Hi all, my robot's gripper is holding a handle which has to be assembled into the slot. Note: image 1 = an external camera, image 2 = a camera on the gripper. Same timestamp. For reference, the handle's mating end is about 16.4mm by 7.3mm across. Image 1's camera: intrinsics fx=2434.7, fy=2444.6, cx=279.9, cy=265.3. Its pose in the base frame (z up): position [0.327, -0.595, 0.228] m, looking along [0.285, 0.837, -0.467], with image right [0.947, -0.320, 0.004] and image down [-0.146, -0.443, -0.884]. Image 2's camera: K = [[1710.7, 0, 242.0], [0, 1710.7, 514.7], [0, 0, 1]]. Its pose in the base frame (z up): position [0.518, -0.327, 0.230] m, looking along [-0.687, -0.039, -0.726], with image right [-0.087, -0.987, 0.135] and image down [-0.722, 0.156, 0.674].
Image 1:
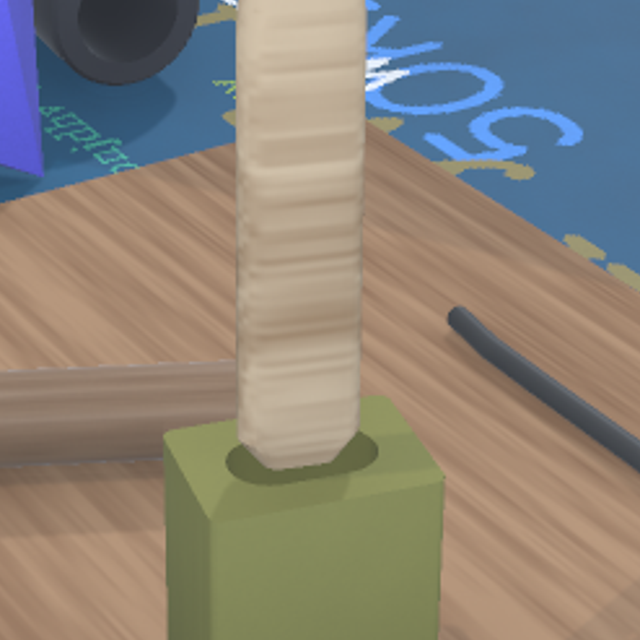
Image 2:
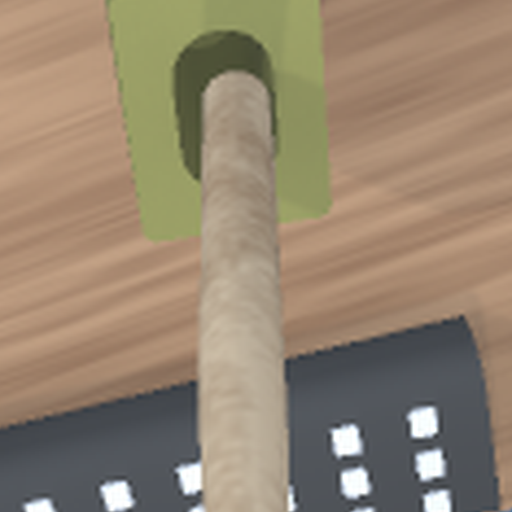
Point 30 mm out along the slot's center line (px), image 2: (264, 261)
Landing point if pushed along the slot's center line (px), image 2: (238, 119)
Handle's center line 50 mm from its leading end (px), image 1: (301, 87)
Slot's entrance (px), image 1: (302, 455)
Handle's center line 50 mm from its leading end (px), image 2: (243, 383)
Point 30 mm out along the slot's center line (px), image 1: (304, 251)
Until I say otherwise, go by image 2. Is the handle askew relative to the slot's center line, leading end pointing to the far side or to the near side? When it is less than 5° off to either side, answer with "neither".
neither
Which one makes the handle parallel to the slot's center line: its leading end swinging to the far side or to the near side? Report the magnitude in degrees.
Near side, 3°
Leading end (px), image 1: (298, 459)
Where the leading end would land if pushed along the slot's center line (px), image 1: (298, 462)
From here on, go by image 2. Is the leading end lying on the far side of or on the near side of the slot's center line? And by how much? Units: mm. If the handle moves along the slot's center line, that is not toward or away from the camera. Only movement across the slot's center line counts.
Far side, 1.3 mm
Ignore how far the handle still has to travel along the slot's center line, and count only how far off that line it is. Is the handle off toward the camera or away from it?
away
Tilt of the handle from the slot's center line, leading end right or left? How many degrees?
Right, 7°
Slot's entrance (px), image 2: (226, 112)
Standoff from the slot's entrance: 0.5 mm
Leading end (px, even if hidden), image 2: (239, 121)
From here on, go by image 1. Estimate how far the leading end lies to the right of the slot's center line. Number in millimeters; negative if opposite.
-0.6
